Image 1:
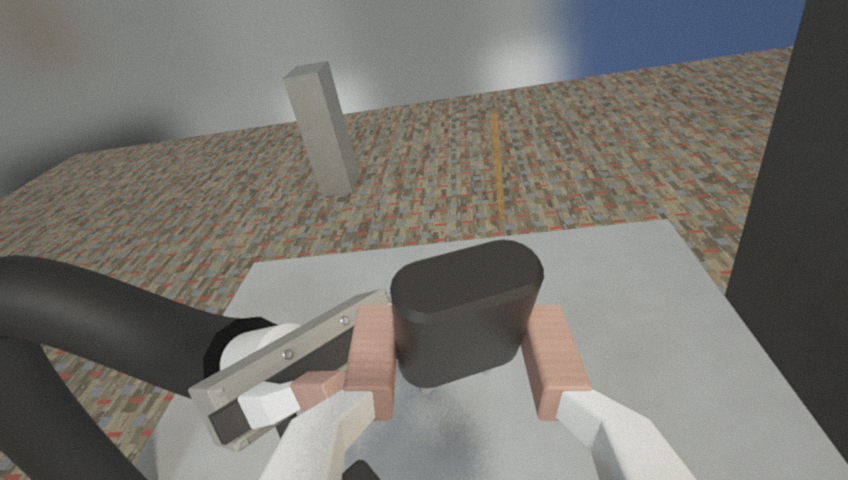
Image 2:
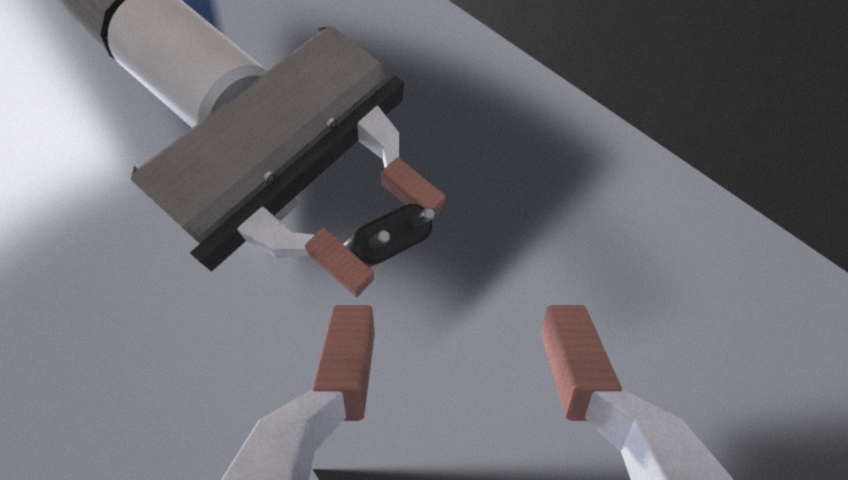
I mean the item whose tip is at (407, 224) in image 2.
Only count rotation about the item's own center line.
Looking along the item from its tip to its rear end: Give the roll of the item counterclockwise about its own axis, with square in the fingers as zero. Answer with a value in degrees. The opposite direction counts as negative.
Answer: -18
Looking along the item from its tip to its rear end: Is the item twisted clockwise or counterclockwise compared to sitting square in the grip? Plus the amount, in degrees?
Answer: 18° clockwise
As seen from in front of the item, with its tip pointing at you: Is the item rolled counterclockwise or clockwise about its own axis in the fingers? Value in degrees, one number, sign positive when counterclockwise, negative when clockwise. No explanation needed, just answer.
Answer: -18
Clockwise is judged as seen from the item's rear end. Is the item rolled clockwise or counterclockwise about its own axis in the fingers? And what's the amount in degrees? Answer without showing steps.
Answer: 18° counterclockwise
